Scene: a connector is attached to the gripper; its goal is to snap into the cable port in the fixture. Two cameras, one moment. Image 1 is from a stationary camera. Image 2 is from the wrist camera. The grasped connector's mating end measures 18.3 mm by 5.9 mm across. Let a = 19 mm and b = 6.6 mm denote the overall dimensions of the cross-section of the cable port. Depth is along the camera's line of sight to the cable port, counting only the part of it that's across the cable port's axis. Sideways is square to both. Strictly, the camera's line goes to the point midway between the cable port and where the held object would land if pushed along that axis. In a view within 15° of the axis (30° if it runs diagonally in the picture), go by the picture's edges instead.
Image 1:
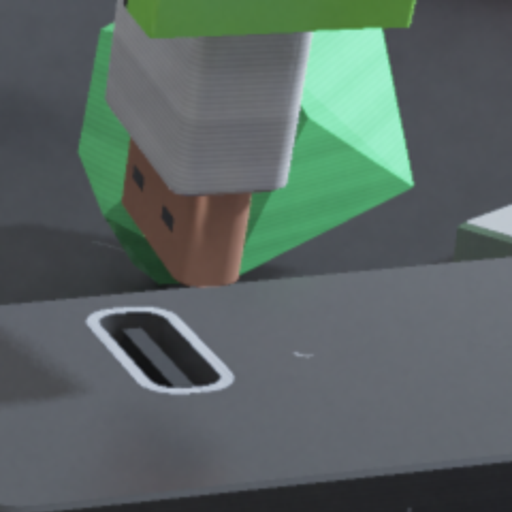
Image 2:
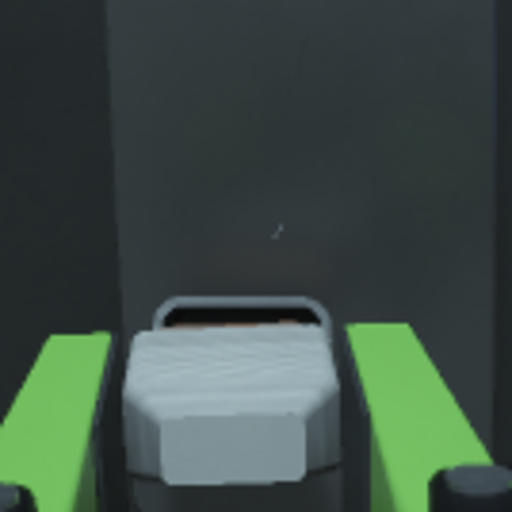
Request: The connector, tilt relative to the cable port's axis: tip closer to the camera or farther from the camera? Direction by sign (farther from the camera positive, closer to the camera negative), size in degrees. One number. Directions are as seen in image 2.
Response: 5
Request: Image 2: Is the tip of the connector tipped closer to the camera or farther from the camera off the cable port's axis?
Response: Farther
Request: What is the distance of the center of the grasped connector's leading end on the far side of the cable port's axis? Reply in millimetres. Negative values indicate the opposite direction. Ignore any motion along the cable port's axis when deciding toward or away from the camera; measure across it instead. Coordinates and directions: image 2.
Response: -1.2
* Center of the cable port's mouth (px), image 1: x=158, y=349
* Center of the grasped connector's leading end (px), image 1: x=178, y=240
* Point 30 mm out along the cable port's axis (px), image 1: x=178, y=18
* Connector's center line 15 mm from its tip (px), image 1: x=201, y=81
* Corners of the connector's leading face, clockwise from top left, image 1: x=114, y=197, x=176, y=193, x=245, y=286, x=180, y=290
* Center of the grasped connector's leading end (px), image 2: x=230, y=349
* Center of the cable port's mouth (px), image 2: x=241, y=332
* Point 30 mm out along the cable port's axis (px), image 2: x=206, y=422
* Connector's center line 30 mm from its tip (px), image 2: x=232, y=438
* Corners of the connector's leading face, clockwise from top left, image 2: x=147, y=326, x=311, y=320, x=312, y=371, x=150, y=377
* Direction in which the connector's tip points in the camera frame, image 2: [-0.06, -0.28, 0.96]
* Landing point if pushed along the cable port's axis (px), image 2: x=241, y=322
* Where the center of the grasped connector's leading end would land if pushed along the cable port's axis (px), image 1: x=171, y=347
